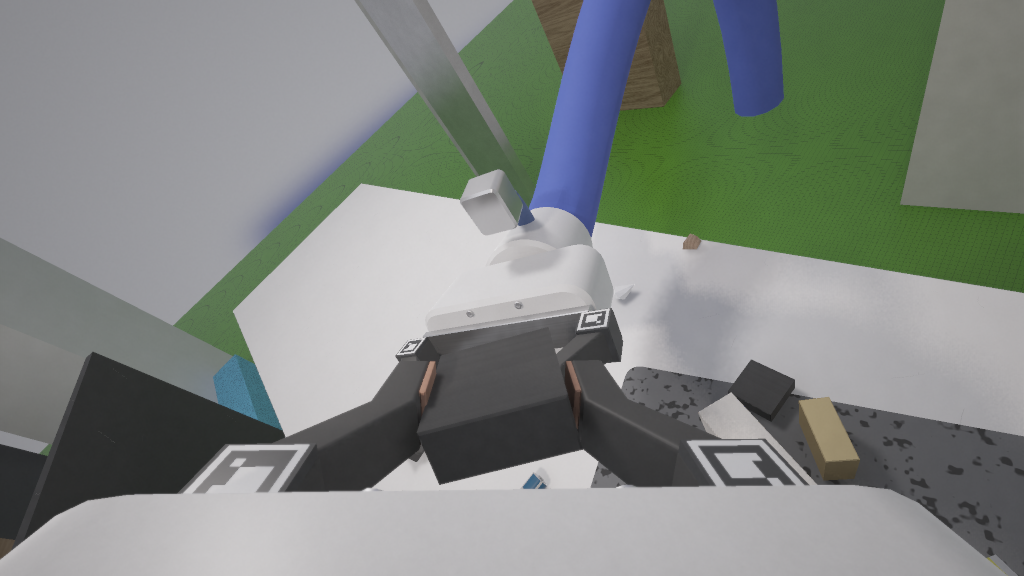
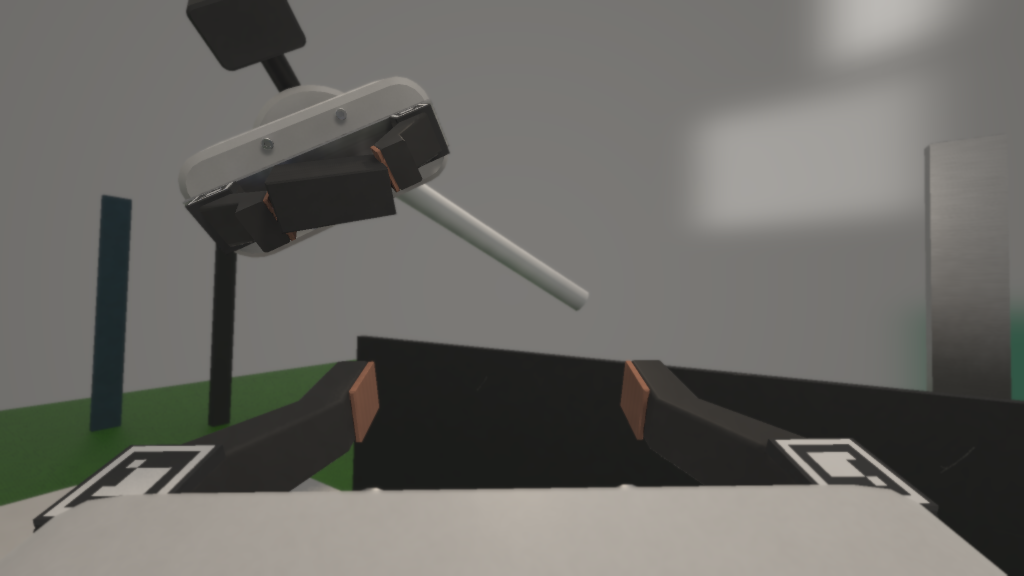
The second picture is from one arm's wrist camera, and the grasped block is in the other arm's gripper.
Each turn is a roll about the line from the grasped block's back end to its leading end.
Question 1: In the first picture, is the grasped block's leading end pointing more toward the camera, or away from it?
Away
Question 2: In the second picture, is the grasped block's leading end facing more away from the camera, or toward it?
Toward
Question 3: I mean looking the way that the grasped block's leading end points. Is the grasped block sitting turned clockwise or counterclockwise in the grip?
Counterclockwise
